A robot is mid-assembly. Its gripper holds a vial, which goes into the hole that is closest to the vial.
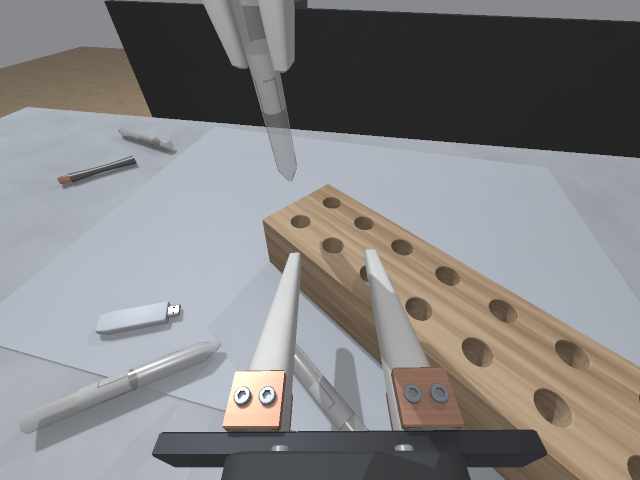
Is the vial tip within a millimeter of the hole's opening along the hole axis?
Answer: no
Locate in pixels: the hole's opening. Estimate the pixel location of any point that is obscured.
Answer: (300, 221)
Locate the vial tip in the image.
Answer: (290, 179)
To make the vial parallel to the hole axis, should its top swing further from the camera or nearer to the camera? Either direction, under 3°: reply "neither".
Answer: further
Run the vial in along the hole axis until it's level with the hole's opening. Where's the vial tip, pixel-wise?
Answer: (292, 218)
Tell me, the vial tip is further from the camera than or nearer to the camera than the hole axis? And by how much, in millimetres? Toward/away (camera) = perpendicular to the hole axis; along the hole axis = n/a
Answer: further, 3 mm
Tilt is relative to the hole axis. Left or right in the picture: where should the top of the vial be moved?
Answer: Right
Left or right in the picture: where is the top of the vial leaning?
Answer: Left
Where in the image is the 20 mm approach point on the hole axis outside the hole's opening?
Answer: (299, 196)
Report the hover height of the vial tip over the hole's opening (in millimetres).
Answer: 30 mm
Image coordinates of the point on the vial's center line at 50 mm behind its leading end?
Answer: (271, 96)
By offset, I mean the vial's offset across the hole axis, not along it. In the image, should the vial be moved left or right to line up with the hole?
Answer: Right
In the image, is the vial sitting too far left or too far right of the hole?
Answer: Left
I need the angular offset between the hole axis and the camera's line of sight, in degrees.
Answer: 49°
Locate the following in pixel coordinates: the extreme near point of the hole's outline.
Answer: (301, 227)
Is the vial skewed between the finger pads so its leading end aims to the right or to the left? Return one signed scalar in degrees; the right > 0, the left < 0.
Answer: 0
